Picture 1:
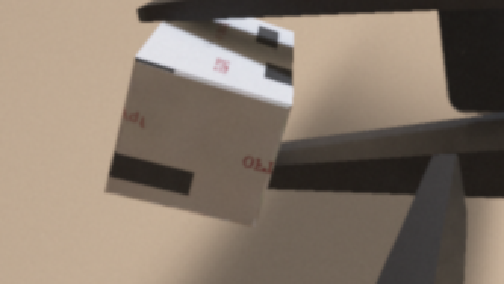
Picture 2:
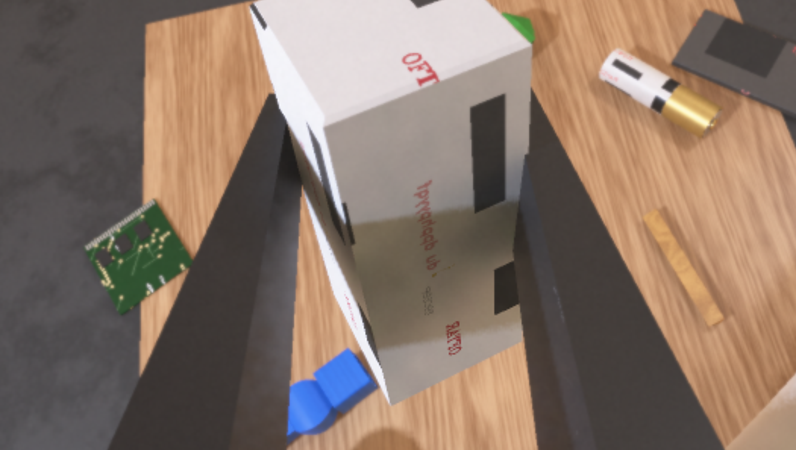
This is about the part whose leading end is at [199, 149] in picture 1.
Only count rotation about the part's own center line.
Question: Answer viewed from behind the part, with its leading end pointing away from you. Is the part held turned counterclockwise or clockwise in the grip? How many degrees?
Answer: Counterclockwise, 24 degrees

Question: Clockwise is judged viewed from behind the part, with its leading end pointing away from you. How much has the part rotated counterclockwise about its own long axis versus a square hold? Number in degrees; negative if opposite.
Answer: 24

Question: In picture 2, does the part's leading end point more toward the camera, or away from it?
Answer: Away

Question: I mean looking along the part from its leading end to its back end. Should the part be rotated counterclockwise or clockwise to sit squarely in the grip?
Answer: Counterclockwise
